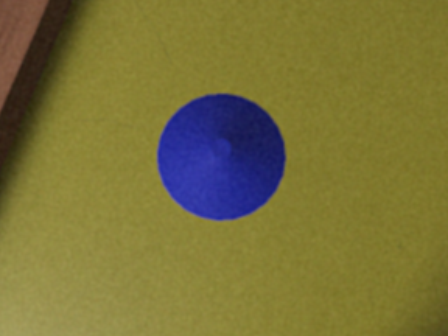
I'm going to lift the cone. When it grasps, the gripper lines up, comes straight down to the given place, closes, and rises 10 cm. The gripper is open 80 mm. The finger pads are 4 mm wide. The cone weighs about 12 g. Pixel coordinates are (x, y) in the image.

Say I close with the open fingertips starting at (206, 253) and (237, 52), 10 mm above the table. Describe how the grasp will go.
It slips out of the fingers as they lift.
